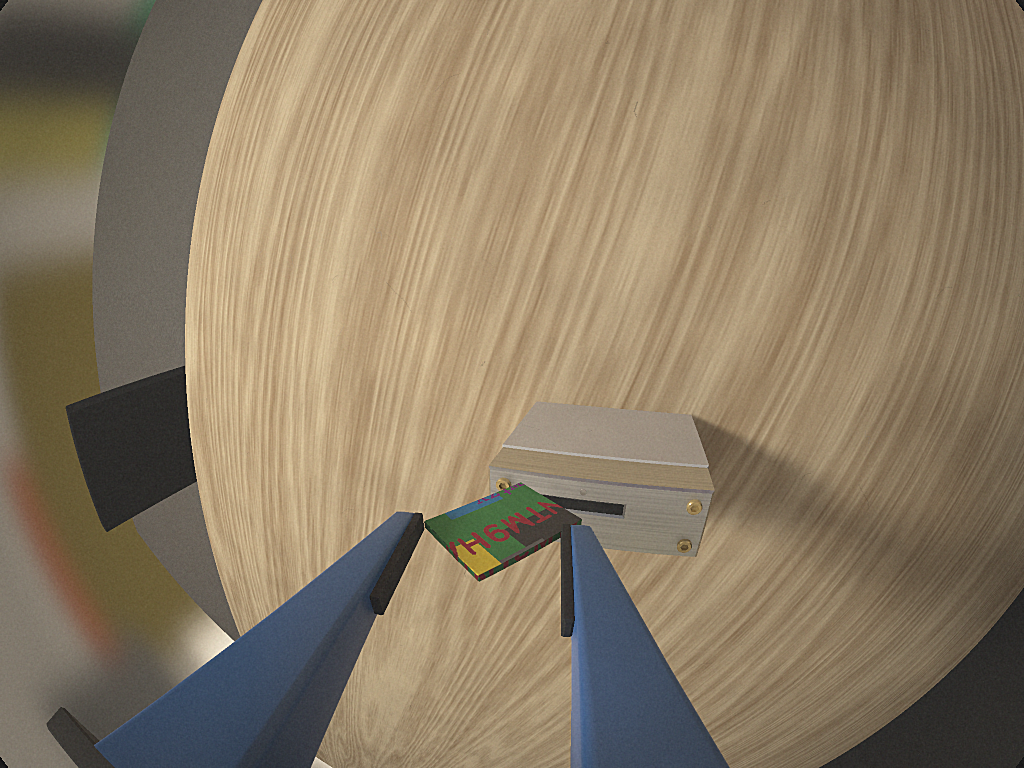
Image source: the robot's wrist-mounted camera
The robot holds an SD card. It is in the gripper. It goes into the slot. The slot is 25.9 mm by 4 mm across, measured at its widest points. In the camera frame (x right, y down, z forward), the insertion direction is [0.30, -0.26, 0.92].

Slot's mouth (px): [581, 506]
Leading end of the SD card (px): [549, 502]
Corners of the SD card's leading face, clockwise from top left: [521, 481], [582, 518], [581, 525], [521, 487]
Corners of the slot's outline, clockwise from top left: [541, 496], [623, 506], [622, 516], [541, 506]
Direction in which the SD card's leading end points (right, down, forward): [0.78, -0.18, 0.60]
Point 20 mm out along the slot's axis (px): [570, 546]
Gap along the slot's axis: 13.8 mm
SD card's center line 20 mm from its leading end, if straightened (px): [530, 547]
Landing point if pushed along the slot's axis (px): [559, 478]
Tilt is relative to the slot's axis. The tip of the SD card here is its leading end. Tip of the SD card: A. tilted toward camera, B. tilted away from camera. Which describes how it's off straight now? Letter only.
A
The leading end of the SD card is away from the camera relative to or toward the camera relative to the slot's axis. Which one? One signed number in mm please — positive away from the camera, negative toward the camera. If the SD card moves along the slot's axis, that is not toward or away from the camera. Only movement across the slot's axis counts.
-7.5
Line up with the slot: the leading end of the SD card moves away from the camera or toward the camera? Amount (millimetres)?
7.5 mm away
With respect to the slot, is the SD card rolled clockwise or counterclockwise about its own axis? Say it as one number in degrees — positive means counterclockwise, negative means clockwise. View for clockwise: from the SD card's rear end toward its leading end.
-0.9
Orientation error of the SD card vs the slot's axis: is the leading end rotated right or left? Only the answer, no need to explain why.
Right
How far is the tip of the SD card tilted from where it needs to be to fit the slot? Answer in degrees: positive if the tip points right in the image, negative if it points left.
+32.8°
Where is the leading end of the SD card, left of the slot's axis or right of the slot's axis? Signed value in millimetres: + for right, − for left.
-9.3
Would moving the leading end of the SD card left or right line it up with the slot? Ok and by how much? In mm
9.3 mm right
